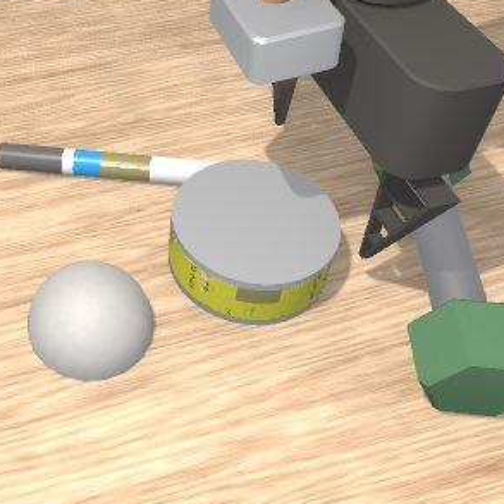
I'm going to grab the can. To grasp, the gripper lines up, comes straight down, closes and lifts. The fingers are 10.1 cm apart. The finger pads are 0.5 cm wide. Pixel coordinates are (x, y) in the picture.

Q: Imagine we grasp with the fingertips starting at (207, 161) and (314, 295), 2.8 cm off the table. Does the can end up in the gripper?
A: Yes.
